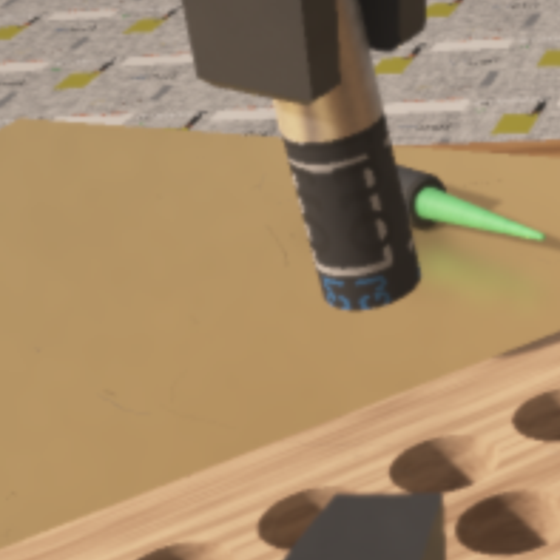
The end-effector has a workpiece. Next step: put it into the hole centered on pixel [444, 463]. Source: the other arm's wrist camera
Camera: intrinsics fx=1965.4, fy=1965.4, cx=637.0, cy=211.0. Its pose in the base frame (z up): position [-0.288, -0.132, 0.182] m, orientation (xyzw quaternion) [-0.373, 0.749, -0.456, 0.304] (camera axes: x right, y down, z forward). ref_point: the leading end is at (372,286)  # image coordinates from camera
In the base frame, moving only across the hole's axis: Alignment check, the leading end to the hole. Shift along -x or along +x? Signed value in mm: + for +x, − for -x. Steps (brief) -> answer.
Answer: Move right ≈ 5.2 mm, along [-0.37, -0.93, 0.00]
Move farther from the camera ≈ -29.7 mm, along [0.93, -0.37, 0.00]
x: 5.2 × -0.37 + -29.7 × 0.93 = -29.5 mm
=> -29.5

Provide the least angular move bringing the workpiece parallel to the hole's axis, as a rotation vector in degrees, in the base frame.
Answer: [4, 2, 0]

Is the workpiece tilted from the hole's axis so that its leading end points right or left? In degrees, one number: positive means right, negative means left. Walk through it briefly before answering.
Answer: Leading end at (372,286)
20 mm back along its center line: (342,162)
If it were straight, that would be at (348,158)
The difference has a component of 6.6 px left
At about 7.27 px/mm, that's 6.6 / 7.27 = 0.9 mm
Its top leans asin(0.9 / 20) = 3° that way, so its leading end points right
=> +3

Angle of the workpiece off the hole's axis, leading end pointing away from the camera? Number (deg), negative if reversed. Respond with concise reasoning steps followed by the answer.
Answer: If it were straight, the workpiece would be seen about 66° from end-on
It's seen about 62° from end-on
Its top leans 66 - 62 = 4° closer to the camera, so its leading end points farther from the camera
=> +4

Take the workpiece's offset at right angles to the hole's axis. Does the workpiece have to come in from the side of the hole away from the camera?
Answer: Yes

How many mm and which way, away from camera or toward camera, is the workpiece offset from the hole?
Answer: 29.7 mm away from the camera.

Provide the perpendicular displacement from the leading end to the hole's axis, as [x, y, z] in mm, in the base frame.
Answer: [-29.5, 6.2, 0.0]

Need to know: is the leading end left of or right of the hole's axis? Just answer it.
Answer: Left

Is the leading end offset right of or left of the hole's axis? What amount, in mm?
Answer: 5.2 mm left
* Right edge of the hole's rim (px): (499,452)
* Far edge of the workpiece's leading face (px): (369,264)
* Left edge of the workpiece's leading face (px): (323,297)
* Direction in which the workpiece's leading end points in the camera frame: [0.15, 0.88, 0.46]
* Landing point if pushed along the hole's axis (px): (388,371)
